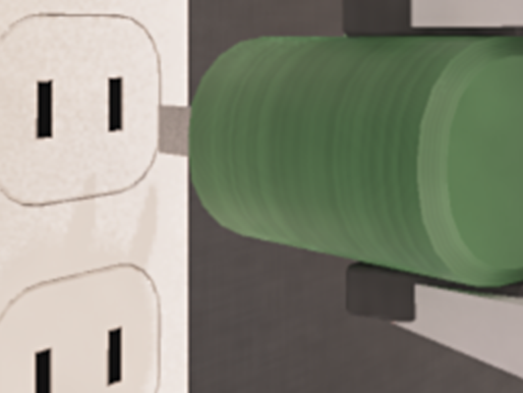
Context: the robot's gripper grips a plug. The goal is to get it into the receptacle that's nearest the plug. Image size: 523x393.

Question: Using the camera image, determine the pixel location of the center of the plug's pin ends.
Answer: (201, 125)
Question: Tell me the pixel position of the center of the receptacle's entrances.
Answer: (81, 106)
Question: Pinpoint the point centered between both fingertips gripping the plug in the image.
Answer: (383, 143)
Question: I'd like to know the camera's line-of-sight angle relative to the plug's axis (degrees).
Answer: 34°
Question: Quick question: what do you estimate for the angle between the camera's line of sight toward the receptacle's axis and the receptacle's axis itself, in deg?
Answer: 43°
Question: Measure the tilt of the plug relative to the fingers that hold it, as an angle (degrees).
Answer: 15°
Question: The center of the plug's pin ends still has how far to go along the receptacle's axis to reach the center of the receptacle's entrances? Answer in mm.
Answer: 12.5 mm
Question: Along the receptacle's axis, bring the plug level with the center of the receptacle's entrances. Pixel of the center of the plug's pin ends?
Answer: (135, 122)
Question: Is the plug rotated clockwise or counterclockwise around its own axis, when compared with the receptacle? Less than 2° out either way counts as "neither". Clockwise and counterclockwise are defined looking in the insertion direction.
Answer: neither
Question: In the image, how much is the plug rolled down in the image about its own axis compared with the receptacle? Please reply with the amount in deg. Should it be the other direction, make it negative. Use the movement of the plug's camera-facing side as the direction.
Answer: 1
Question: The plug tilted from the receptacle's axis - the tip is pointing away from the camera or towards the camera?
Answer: Away
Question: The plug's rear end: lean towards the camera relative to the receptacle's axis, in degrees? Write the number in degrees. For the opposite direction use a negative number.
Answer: 15
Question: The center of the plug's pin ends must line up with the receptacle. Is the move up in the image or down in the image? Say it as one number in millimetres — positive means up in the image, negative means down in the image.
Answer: 1.7
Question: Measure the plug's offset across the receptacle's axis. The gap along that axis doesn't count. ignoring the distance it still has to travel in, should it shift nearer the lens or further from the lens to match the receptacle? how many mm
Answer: nearer the lens, 10.4 mm
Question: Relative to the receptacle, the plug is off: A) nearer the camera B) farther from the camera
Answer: B
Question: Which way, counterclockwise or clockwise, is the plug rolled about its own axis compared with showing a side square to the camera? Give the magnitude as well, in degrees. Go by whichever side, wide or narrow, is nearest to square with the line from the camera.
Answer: Counterclockwise, 9°
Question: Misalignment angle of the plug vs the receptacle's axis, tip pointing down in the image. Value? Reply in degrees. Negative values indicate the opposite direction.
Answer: -1
